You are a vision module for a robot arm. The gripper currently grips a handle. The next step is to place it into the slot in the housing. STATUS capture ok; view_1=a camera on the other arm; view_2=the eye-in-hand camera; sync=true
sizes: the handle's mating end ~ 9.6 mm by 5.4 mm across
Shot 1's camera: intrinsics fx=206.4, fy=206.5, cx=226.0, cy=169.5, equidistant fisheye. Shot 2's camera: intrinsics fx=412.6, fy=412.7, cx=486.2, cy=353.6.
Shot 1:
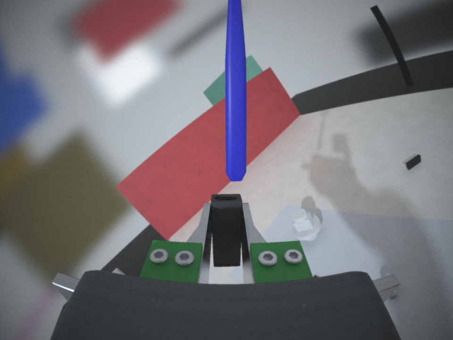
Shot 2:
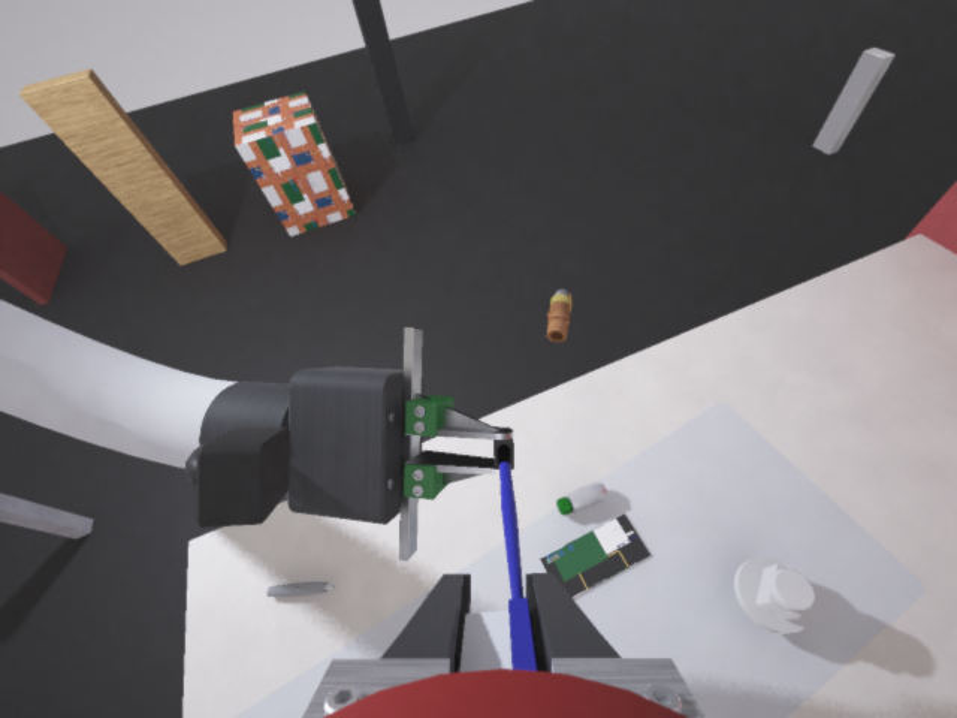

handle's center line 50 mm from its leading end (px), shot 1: [235, 72]
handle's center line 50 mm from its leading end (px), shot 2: [509, 509]
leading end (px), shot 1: [235, 180]
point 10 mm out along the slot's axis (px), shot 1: [226, 177]
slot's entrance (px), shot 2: [503, 455]
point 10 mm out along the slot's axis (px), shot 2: [504, 460]
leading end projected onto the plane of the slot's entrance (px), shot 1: [235, 197]
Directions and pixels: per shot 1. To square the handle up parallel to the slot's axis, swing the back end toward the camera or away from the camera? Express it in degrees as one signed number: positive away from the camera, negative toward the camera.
0
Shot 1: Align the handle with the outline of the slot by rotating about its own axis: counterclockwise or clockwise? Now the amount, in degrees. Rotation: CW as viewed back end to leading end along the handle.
clockwise, 5°
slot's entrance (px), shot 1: [226, 197]
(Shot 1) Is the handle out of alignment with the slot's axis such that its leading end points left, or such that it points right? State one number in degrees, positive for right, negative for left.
0
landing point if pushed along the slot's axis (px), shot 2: [504, 464]
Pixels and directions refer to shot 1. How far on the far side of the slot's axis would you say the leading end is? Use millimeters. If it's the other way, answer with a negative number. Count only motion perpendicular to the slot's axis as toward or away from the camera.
0.5
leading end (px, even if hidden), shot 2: [505, 469]
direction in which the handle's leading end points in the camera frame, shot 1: [0.01, 0.97, 0.22]
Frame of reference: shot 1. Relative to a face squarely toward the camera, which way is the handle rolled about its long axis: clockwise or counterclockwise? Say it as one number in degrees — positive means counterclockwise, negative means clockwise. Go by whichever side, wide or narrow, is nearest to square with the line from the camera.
10
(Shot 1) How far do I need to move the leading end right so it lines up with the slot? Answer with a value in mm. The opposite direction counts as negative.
-4.6
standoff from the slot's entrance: 8.5 mm
